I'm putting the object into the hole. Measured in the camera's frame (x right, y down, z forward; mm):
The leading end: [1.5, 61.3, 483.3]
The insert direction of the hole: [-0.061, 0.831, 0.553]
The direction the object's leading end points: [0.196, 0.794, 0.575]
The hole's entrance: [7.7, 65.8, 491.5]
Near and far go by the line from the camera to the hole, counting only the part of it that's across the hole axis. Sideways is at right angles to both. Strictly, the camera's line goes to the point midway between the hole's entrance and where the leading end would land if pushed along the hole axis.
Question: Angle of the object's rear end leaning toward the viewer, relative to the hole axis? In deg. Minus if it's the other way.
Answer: 3

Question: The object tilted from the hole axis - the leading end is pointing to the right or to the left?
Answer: right

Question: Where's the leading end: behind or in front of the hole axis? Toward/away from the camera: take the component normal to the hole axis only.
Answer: in front

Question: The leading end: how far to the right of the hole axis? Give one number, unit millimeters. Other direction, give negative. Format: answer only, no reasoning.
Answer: -6.5
